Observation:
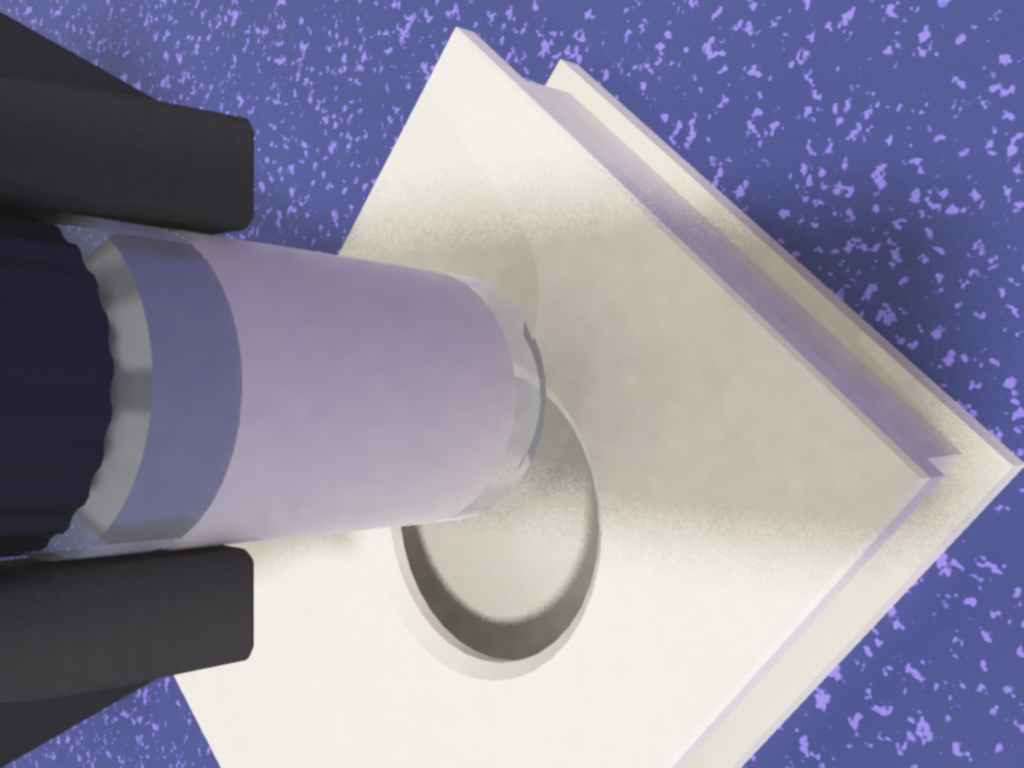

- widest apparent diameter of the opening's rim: 295 px
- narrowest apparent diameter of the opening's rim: 208 px
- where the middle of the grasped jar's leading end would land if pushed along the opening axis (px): x=529, y=397
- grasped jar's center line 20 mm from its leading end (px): x=284, y=392
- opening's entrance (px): x=474, y=516
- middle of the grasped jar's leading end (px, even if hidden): x=461, y=397
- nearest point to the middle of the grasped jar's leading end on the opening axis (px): x=406, y=524
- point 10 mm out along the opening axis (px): x=395, y=525
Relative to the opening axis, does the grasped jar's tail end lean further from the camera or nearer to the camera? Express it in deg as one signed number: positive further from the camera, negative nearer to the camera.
-6
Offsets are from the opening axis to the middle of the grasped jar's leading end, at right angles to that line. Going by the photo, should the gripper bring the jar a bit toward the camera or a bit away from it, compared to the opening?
A bit away from the camera, 8.1 mm.
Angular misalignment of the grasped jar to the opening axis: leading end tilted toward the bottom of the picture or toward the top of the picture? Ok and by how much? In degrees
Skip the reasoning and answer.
1° down
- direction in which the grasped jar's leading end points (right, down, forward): [0.60, 0.03, 0.80]
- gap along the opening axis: 8.7 mm
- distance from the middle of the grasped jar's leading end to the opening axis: 13.4 mm
